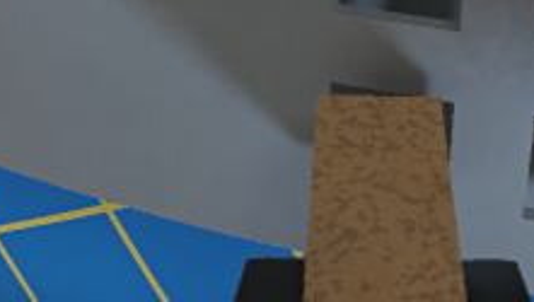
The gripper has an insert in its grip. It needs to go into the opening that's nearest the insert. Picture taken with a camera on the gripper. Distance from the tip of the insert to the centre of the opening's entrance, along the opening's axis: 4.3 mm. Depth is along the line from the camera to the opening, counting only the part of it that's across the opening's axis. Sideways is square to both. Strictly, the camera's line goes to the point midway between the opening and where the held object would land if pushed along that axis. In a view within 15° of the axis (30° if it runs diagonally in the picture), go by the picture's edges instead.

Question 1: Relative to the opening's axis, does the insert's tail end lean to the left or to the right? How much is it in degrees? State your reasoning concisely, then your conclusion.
Tip at (377, 144)
20 mm back along its center line: (380, 252)
If it were straight, that would be at (327, 235)
The difference has a component of 55.2 px to the right
At about 9.52 px/mm, that's 55.2 / 9.52 = 5.8 mm
Its tail end leans asin(5.8 / 20) = 17° that way, so its tip points to the left
Final answer: 17° right
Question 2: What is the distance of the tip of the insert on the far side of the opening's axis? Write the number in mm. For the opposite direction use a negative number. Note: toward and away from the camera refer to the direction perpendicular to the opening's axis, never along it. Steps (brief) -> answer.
Tip at (377, 144), opening at (388, 146)
Gap along the axis ≈ 4.3 mm
Pushed straight in, it lands at (387, 128)
Its miss has a component of 15.0 px nearer to the camera
Scale that way ≈ 6.45 px/mm
Offset = 15.0 / 6.45 = 2.3 mm
Final answer: -2.3
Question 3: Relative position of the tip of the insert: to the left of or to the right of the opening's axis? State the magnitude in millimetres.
1.3 mm left
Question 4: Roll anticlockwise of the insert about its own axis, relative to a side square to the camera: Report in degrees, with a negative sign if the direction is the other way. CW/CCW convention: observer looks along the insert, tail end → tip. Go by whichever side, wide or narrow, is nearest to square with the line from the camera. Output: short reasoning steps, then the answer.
Across its tip, its midline runs from (317, 143) to (437, 145)
Square to the camera, that would run from (318, 145) to (437, 143)
So it's rolled about 2° clockwise
Final answer: -2
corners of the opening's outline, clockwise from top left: (330, 81), (454, 102), (446, 207), (327, 185)
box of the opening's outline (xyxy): [327, 81, 454, 207]
